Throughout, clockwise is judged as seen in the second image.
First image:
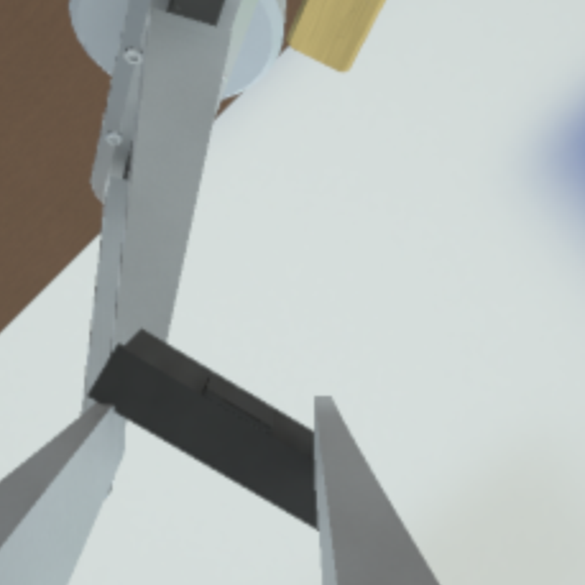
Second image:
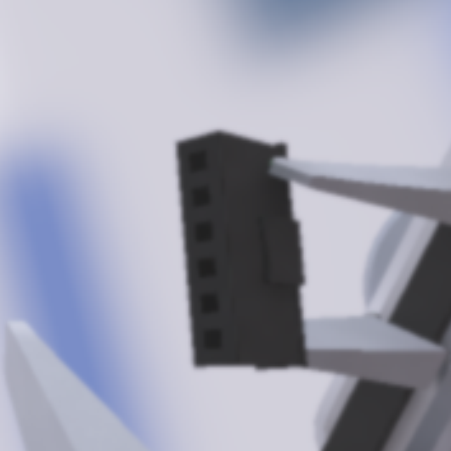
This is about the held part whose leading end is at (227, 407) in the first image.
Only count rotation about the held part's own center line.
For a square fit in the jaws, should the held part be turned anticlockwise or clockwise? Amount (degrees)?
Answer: 32° clockwise
